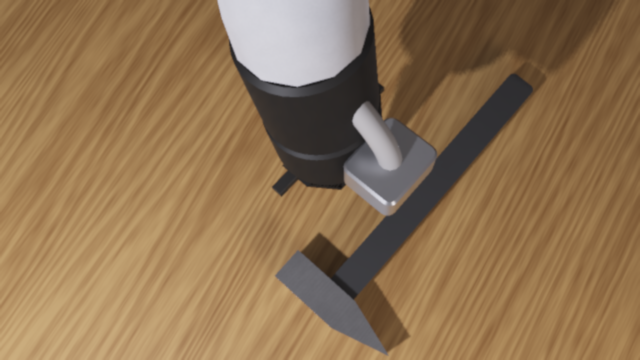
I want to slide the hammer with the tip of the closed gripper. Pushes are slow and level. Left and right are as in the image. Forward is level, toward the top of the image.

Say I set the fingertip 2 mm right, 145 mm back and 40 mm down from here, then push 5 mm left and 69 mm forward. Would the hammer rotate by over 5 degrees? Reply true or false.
false
